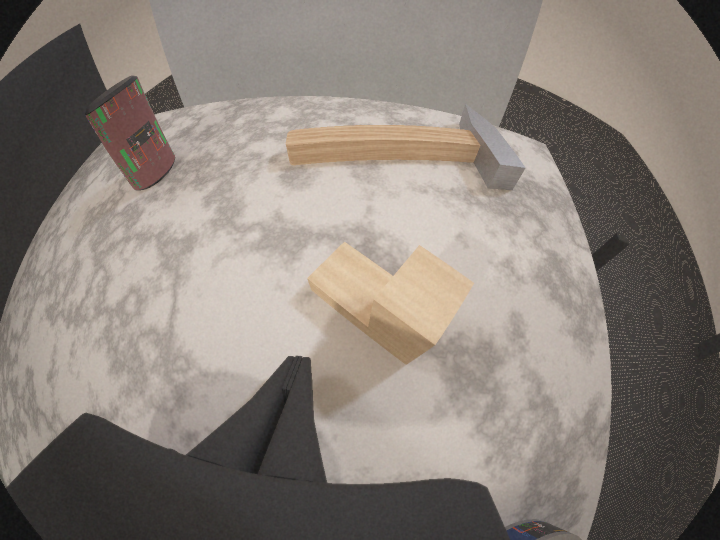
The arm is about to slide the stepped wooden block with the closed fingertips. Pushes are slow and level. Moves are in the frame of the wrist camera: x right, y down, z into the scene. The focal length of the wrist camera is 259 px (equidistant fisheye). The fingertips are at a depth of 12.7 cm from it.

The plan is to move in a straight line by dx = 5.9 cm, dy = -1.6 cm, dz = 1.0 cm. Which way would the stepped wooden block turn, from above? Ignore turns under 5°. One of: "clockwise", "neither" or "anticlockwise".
anticlockwise

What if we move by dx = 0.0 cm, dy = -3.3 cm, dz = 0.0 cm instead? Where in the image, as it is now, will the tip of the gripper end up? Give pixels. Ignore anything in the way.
(297, 307)

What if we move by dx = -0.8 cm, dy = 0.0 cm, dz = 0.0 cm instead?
(286, 367)

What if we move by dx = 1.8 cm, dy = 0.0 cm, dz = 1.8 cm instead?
(336, 358)

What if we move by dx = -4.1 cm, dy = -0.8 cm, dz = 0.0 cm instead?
(230, 349)

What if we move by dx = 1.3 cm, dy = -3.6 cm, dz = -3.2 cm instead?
(312, 311)
